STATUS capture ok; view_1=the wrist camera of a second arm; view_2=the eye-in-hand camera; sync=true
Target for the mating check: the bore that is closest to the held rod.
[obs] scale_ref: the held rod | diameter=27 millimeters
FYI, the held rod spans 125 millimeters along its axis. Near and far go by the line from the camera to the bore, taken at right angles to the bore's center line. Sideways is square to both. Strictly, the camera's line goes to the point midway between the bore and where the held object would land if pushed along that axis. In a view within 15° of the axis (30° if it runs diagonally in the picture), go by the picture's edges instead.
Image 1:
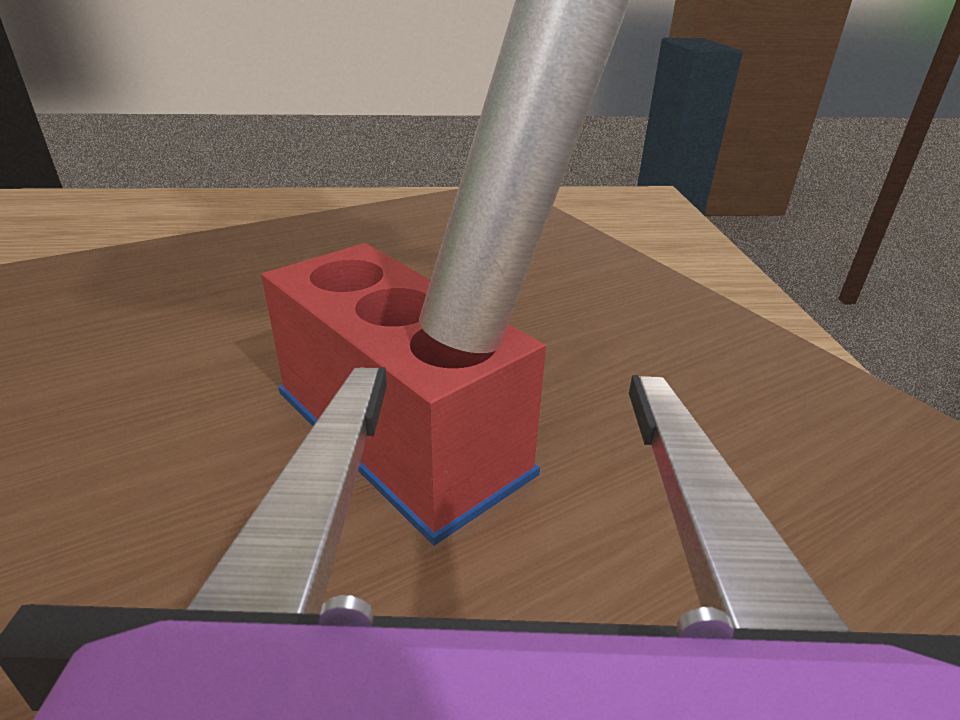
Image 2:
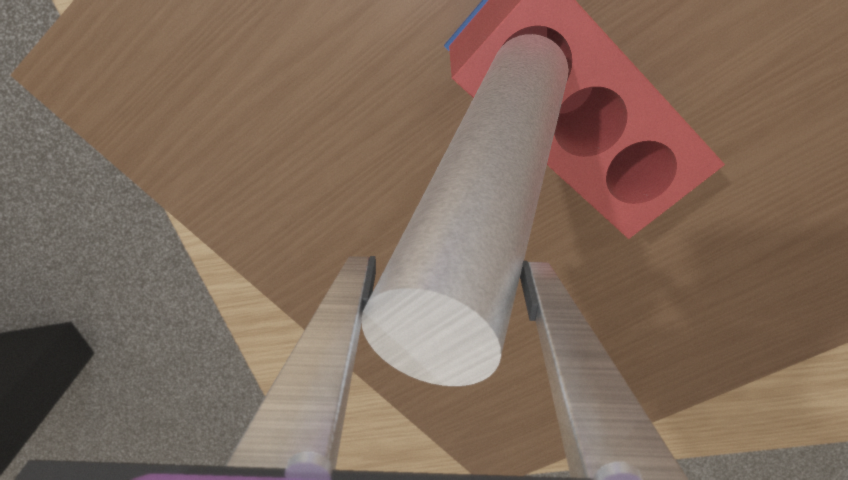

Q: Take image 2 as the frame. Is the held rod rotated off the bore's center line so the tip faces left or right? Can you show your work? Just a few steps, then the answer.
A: Tip at (529, 72)
50 mm back along its center line: (503, 142)
If it were straight, that would be at (555, 120)
The difference has a component of 56.3 px left
At about 3.68 px/mm, that's 56.3 / 3.68 = 15.3 mm
Its back end leans asin(15.3 / 50) = 18° that way, so its tip points right
Answer: Right
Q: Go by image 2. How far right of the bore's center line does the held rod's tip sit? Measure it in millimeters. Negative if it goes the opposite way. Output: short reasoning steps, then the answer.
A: Tip at (529, 72), bore at (533, 66)
Gap along the axis ≈ 4.3 mm
Pushed straight in, it lands at (527, 69)
Its miss has a component of 6.6 px left
Scale that way ≈ 2.93 px/mm
Offset = 6.6 / 2.93 = 2.3 mm
Answer: -2.3
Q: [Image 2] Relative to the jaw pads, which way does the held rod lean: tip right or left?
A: Right
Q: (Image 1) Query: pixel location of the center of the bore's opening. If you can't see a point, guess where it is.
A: (453, 343)
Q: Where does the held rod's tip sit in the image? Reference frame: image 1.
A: (460, 330)
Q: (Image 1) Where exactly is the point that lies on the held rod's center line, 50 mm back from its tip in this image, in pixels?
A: (512, 175)
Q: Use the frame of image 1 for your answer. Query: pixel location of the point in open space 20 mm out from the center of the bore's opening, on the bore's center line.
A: (453, 287)
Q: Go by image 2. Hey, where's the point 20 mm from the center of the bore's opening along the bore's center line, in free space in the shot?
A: (542, 81)
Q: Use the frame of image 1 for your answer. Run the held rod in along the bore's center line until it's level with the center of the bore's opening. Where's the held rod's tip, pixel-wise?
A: (460, 342)
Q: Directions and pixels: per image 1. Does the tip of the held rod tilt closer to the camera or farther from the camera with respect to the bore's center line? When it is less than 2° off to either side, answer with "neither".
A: Closer
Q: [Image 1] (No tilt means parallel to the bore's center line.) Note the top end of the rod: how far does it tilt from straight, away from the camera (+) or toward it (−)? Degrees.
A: 6°
